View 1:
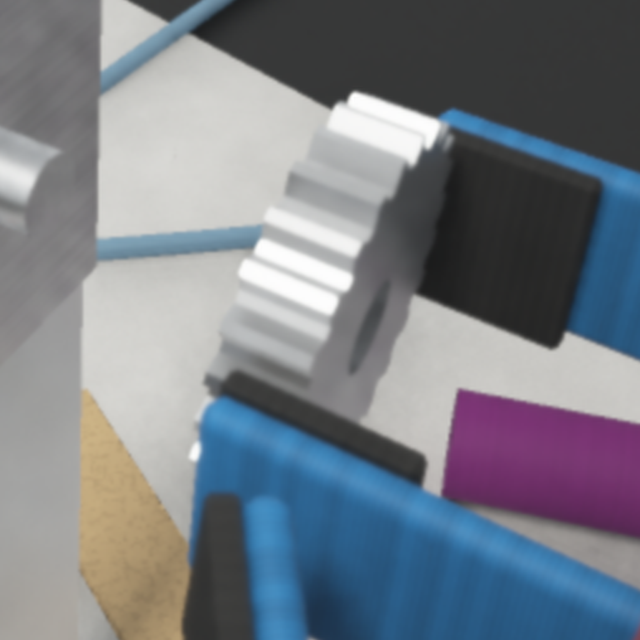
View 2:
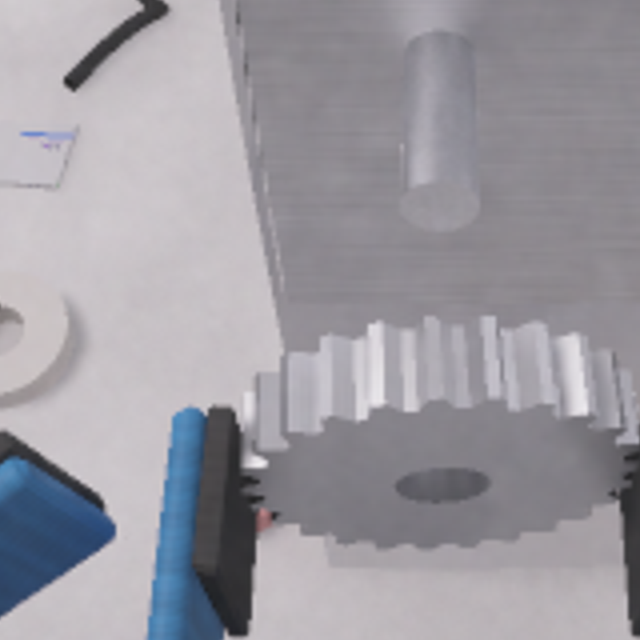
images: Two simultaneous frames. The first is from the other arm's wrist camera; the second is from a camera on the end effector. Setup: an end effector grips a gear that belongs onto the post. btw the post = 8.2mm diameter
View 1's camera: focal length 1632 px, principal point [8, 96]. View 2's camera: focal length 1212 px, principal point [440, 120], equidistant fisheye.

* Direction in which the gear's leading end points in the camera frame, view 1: [-0.85, -0.34, 0.40]
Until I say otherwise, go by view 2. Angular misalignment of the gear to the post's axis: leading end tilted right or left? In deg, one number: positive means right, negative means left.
-3
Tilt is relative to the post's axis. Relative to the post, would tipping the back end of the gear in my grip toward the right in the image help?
No
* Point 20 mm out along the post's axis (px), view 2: [439, 376]
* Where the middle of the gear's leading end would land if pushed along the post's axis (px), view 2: [438, 206]
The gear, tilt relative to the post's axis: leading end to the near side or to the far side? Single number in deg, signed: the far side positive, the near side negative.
-3
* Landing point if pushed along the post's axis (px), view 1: [49, 195]
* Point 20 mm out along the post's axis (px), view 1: [247, 276]
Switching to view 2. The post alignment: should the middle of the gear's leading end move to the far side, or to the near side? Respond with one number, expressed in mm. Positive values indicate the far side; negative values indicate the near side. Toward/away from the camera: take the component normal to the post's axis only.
0.0
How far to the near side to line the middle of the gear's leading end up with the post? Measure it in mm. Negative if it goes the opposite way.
0.0
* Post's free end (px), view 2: [439, 206]
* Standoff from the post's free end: 23.8 mm
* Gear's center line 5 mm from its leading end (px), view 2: [441, 463]
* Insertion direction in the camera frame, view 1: [-0.82, -0.31, 0.47]
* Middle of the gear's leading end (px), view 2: [438, 412]
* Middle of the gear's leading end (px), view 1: [288, 293]
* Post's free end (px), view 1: [50, 195]
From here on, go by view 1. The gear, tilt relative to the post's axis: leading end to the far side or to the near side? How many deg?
Near side, 5°
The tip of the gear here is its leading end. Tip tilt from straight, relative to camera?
5° toward the camera.
